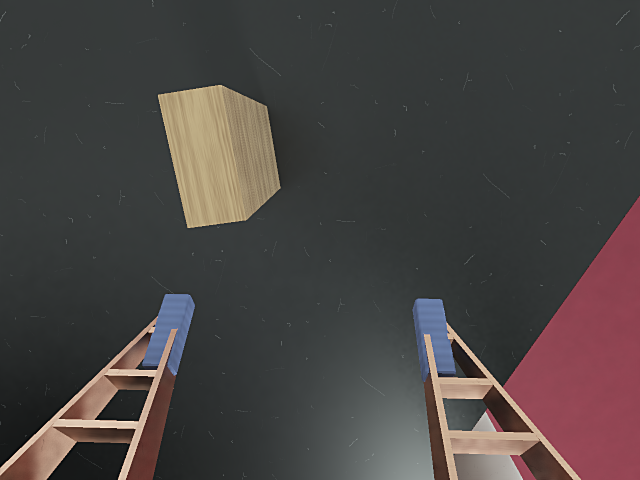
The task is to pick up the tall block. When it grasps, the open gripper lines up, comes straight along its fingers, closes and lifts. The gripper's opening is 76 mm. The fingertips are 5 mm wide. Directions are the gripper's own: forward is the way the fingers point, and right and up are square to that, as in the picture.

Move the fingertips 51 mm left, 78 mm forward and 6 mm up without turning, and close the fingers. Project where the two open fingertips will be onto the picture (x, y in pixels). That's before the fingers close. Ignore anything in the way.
(119, 148) and (282, 149)

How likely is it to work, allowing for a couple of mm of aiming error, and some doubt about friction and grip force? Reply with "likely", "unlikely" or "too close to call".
likely
